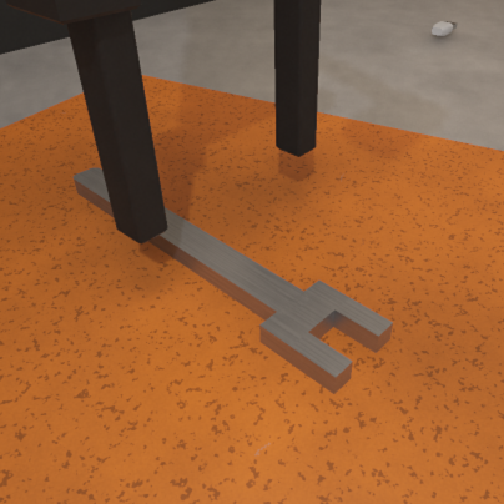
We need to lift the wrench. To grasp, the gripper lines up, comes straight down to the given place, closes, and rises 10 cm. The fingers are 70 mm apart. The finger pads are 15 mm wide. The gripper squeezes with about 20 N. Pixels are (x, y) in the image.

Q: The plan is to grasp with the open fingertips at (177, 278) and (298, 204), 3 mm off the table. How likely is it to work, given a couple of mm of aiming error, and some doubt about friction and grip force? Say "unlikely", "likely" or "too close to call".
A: likely
